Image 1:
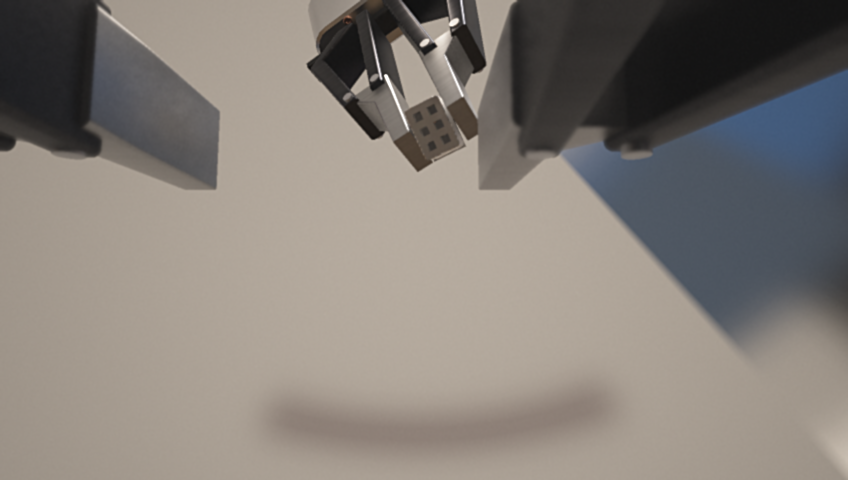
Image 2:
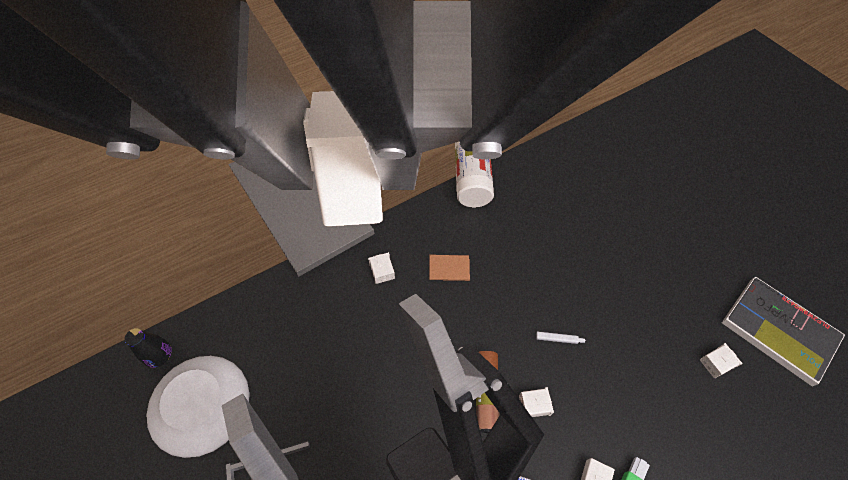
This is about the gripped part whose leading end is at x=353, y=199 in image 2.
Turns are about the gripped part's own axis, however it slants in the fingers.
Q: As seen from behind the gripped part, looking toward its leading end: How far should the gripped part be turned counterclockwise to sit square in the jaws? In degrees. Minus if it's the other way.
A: -6
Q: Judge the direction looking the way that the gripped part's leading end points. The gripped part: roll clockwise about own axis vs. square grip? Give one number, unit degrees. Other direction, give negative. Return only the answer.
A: -6
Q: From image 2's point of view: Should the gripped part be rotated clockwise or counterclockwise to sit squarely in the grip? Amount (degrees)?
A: Clockwise, 6°
